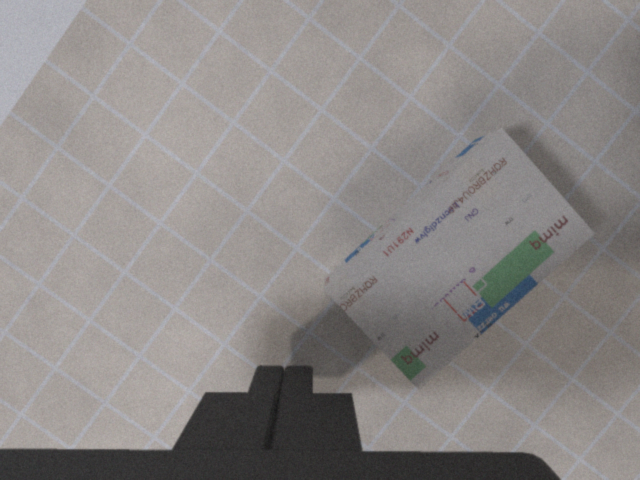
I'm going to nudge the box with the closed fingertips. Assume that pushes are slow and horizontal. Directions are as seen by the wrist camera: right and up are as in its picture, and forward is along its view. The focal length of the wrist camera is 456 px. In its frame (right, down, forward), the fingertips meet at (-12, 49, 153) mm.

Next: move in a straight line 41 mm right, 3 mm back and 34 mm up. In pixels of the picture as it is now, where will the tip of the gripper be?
(407, 285)

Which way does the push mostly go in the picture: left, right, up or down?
right

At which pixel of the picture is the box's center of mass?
(448, 257)

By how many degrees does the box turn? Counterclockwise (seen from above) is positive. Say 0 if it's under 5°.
0
